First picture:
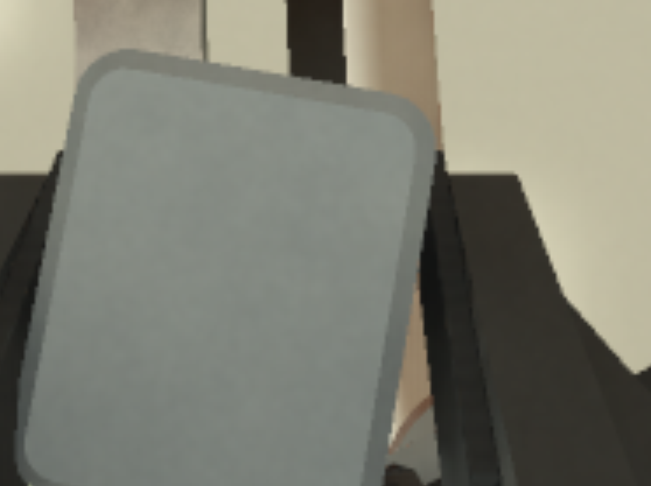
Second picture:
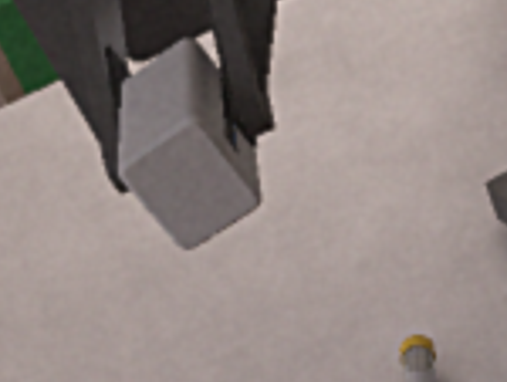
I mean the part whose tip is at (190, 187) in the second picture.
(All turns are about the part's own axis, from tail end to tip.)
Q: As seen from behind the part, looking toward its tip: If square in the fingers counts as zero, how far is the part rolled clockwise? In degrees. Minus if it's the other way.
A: 10
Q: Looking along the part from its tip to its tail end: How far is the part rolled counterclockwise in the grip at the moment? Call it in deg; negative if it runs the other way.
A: 10
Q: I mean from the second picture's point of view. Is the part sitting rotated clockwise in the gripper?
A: no
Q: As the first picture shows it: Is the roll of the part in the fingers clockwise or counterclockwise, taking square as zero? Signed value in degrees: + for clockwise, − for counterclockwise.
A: 10
